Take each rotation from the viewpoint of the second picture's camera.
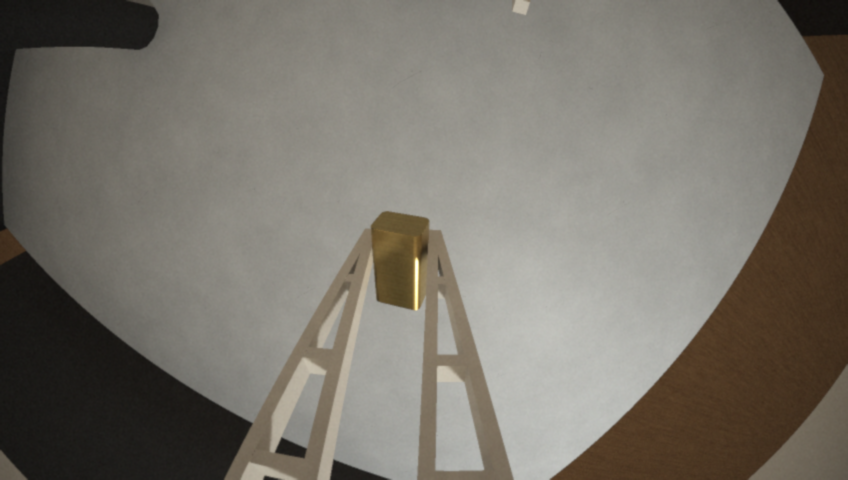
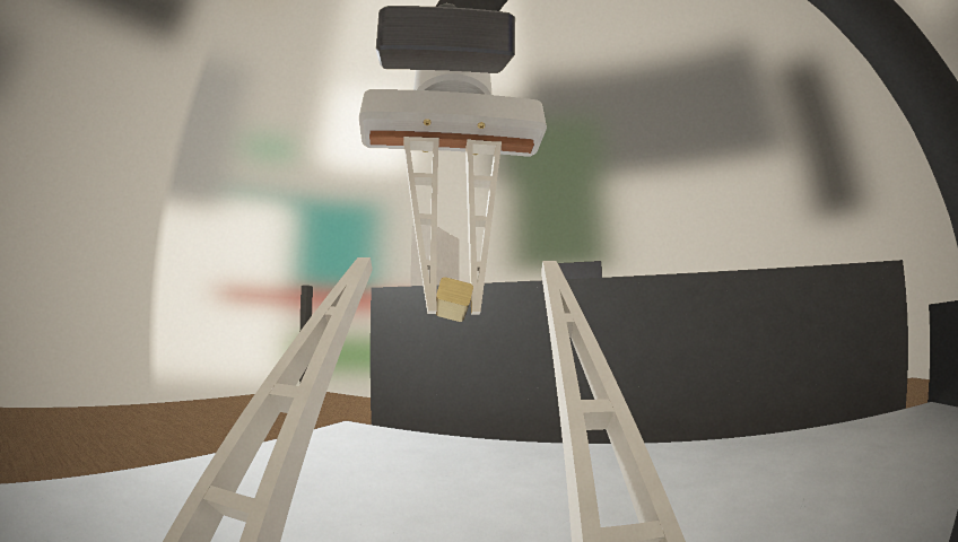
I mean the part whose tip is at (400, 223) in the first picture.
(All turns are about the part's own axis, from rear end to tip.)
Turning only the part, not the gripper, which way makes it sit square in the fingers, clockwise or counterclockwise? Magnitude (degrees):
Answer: 15° counterclockwise
